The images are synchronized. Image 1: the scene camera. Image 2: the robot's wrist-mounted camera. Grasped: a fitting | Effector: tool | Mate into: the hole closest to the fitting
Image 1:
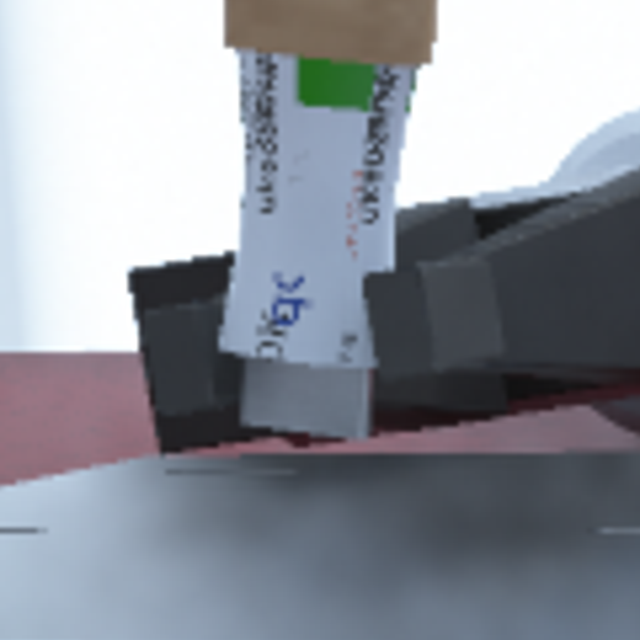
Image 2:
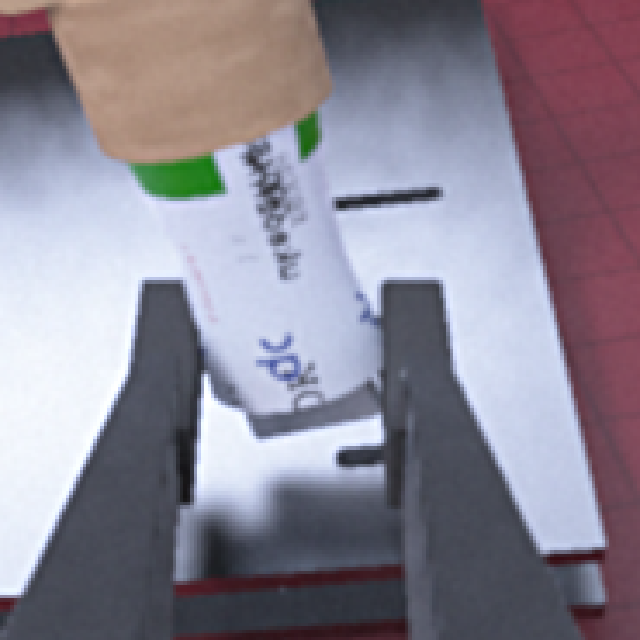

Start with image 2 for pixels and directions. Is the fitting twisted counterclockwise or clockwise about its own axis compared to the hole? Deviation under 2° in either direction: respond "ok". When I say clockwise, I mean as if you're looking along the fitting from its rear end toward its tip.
ok
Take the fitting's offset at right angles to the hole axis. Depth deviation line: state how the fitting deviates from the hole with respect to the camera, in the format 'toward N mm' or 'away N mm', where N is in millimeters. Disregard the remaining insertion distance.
away 1.6 mm
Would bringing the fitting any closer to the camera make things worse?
No
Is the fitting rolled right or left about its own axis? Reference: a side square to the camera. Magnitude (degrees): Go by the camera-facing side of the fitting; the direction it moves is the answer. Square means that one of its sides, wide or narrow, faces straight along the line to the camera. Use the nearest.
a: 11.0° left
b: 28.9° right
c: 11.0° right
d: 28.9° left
a
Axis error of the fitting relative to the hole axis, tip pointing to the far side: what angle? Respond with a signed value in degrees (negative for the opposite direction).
-0.2
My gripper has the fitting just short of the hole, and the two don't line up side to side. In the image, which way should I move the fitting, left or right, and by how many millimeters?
Right, 8.4 mm
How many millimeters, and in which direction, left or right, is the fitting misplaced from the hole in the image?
8.4 mm, left
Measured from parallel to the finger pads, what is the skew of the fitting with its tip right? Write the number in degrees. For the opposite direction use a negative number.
15.1
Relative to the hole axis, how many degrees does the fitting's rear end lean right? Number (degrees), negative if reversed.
-7.8
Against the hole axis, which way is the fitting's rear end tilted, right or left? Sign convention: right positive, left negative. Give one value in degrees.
-7.8
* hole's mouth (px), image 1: (232, 470)
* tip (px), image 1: (304, 430)
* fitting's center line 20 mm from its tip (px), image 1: (317, 221)
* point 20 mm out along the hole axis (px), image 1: (218, 262)
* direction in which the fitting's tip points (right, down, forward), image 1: [-0.09, 0.98, 0.19]
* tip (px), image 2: (317, 422)
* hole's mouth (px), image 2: (406, 452)
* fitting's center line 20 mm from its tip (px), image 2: (263, 260)
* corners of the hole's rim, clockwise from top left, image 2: (334, 447), (478, 434), (481, 456), (334, 469)
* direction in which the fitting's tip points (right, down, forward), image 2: [0.27, 0.77, 0.57]
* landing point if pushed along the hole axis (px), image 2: (321, 452)
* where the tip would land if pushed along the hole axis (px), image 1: (306, 471)
